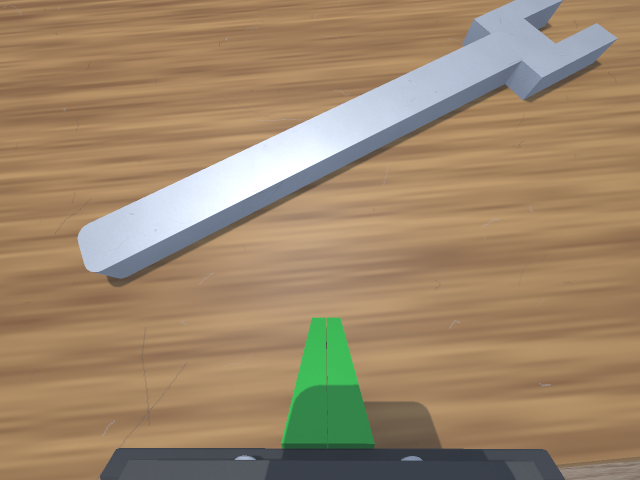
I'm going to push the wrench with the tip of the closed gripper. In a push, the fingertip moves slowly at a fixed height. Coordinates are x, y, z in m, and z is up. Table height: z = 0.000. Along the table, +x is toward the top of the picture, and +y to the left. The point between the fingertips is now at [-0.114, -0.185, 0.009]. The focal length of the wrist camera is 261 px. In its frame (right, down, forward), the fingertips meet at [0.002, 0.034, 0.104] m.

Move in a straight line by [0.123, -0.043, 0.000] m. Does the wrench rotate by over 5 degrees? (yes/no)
no

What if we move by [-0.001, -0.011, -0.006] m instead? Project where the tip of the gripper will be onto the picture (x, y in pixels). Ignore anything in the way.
[353, 326]

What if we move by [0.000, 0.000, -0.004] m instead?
[326, 323]
